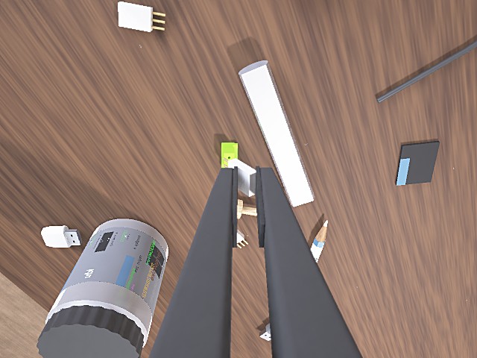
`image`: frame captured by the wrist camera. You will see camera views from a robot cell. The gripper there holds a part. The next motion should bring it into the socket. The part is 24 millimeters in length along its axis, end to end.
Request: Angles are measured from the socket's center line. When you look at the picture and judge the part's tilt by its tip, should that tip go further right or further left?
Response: The tip should go further right.
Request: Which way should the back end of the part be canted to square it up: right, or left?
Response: It should be canted left.
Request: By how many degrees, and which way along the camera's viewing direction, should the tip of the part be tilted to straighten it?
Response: 7° toward the camera
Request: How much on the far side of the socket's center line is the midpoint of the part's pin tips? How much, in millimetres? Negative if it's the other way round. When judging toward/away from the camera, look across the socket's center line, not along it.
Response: -24.2
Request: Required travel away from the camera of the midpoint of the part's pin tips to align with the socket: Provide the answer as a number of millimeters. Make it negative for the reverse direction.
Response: 24.2
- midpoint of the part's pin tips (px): [224, 165]
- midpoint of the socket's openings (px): [229, 162]
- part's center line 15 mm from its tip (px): [241, 176]
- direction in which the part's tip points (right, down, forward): [-0.57, -0.38, 0.73]
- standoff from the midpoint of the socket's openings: 45.4 mm
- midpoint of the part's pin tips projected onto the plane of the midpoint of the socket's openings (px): [226, 128]
